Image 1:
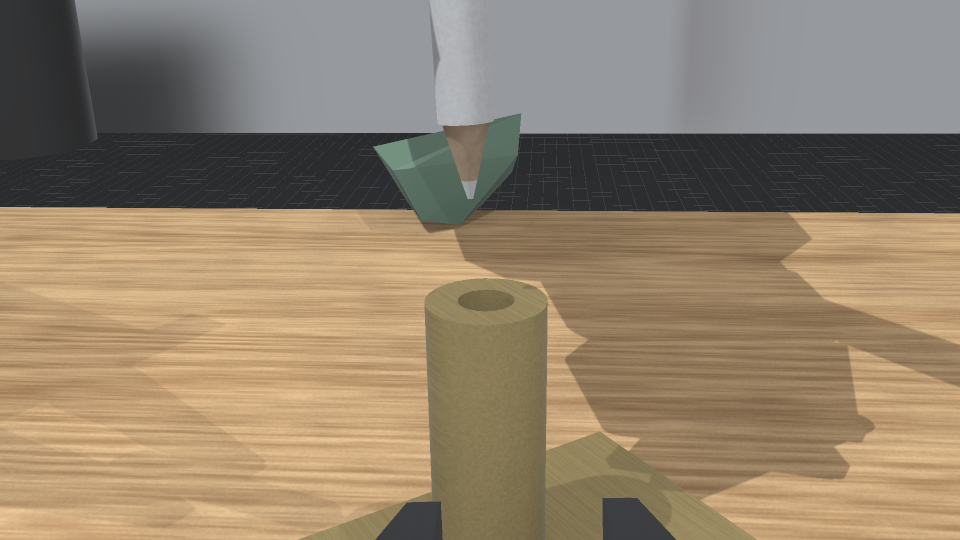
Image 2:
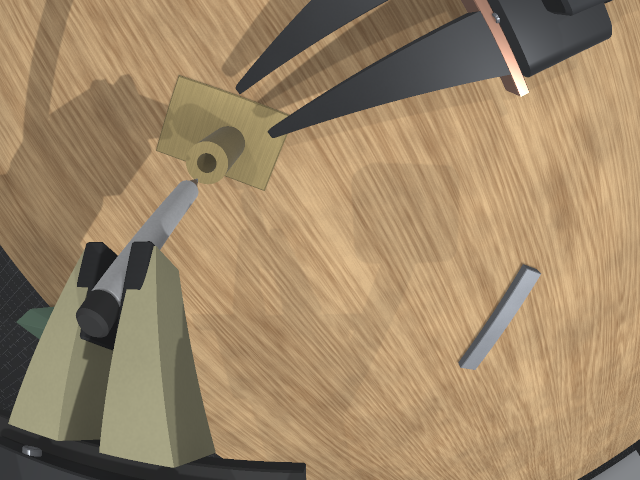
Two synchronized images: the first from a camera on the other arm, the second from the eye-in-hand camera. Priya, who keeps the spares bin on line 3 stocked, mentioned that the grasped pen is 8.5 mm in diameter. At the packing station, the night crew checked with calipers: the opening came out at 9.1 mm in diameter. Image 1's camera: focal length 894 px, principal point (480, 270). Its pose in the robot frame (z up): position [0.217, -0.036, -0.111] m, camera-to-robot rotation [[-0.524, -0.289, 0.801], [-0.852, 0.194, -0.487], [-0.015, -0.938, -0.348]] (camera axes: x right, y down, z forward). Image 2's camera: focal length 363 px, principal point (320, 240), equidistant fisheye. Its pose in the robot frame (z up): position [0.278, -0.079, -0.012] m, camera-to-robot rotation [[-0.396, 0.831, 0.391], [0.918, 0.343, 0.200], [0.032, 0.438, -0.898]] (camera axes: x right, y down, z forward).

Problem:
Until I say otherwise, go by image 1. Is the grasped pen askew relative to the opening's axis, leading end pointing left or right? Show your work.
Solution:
Leading end at (470, 198)
20 mm back along its center line: (462, 66)
If it were straight, that would be at (467, 67)
The difference has a component of 5.8 px left
At about 6.76 px/mm, that's 5.8 / 6.76 = 0.9 mm
Its back end leans asin(0.9 / 20) = 3° that way, so its leading end points right
Final answer: Right
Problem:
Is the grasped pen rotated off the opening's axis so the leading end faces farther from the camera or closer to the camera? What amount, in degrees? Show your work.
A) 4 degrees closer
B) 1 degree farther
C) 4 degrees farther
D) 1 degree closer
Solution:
Leading end at (470, 198)
20 mm back along its center line: (462, 66)
If it were straight, that would be at (467, 67)
The difference has a component of 1.2 px farther from the camera
At about 0.91 px/mm, that's 1.2 / 0.91 = 1.3 mm
Its back end leans asin(1.3 / 20) = 4° that way, so its leading end points closer to the camera
Final answer: A
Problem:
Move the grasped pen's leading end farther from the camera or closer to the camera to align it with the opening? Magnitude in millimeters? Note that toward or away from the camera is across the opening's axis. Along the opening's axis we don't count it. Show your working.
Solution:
Image 1: leading end at (470, 198), opening at (486, 300)
Image 2: leading end at (197, 179), opening at (206, 163)
Let g be the gap along the axis, d the offset away from image 1's camera, and s the offset to the right in image 1
s ≈ -2.2 mm
In image 1 it looks 15.8 mm out along the axis: 0.93 g + 0.38 d = 15.8
In image 2 it looks 7.3 mm out along the axis: 0.35 g + 0.93 d - 0.06 s = 7.3
Solving: g = 16.4 mm, d = 1.6 mm
Final answer: Closer, 1.6 mm
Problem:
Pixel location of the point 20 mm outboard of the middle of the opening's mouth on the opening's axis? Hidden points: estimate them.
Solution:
(484, 178)
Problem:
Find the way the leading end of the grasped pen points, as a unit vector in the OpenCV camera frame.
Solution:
[0.06, 0.96, 0.28]
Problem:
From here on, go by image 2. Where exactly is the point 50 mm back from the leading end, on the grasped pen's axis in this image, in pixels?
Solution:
(147, 242)
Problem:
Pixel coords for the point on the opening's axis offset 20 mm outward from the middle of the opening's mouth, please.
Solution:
(193, 175)
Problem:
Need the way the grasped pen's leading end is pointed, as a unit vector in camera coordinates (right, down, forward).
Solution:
[0.00, -0.50, 0.86]
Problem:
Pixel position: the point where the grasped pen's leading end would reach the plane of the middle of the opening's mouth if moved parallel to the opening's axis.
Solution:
(207, 168)
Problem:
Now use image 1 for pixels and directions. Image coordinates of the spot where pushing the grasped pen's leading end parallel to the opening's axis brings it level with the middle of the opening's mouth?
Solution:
(472, 296)
